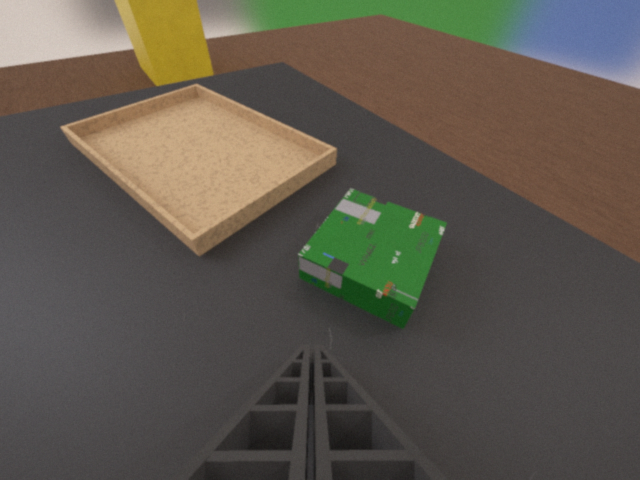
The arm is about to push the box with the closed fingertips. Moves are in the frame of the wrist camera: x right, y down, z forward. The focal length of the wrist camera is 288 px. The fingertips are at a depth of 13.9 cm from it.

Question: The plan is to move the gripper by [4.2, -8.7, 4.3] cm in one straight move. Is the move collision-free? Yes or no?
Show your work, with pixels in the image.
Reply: Path of the gripper's tip: [311, 362] to [380, 195]
Height above the table: 0.7 cm to 3.5 cm
After 3.7 cm, a finger hits the box at [349, 278].
Answer: No
